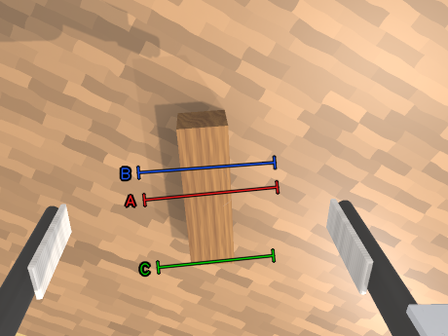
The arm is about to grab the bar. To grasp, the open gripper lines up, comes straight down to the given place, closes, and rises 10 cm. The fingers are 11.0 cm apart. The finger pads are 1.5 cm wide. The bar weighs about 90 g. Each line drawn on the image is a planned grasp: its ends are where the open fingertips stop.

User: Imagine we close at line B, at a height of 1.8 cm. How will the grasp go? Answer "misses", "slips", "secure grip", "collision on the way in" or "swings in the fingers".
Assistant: secure grip
